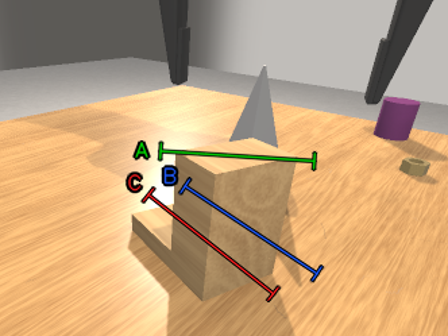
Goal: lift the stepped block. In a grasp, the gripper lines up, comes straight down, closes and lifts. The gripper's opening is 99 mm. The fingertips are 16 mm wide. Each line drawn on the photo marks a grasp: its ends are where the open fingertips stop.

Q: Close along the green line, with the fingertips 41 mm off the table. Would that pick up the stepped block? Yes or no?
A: No
